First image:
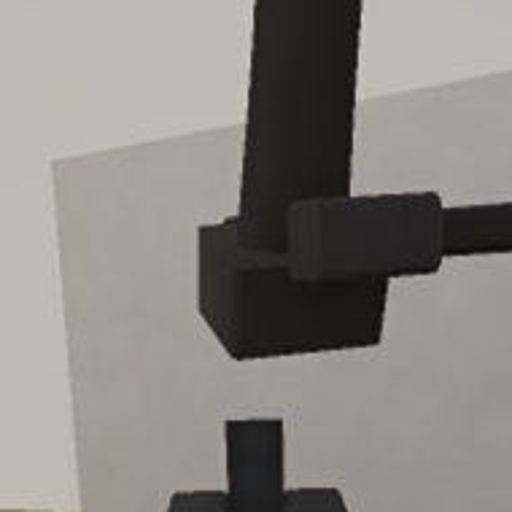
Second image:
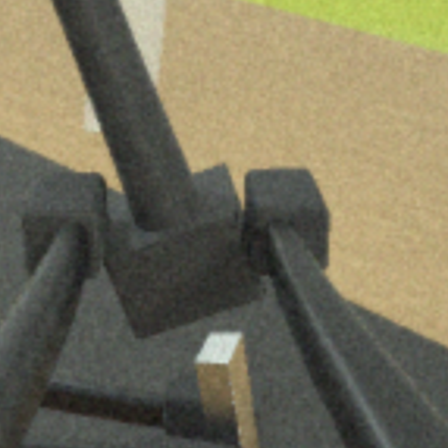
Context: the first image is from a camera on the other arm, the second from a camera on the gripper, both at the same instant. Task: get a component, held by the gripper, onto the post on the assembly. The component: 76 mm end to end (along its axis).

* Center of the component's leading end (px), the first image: [286, 327]
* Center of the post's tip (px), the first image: [253, 414]
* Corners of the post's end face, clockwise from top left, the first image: [225, 409], [282, 407], [283, 418], [224, 420]
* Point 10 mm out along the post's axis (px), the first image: [252, 339]
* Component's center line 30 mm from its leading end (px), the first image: [304, 60]
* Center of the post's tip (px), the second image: [218, 347]
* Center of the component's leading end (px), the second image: [198, 285]
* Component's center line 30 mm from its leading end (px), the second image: [109, 61]
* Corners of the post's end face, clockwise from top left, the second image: [210, 333], [242, 333], [227, 362], [194, 362]
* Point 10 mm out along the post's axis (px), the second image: [208, 279]
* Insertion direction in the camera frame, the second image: [0.16, 0.93, 0.33]
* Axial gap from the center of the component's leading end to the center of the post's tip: 11.4 mm
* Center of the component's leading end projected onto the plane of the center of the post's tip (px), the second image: [211, 364]
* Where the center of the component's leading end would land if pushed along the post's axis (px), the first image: [287, 412]
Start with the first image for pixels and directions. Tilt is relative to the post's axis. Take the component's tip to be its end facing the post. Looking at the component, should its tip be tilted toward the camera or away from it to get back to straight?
toward
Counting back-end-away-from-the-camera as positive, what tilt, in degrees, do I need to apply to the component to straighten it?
11 degrees
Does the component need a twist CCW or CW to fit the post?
It needs an 18° twist CW.
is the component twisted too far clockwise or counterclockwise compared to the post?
counterclockwise
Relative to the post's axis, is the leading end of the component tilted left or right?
Left
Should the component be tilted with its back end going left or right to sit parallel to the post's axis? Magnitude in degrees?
Left, 4 degrees
